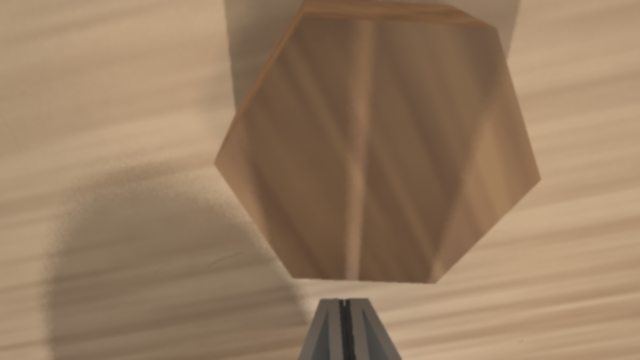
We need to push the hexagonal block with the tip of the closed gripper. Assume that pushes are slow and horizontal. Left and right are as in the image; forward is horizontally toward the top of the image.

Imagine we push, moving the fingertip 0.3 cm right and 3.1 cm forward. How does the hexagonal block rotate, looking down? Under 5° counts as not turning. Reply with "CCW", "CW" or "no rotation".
no rotation
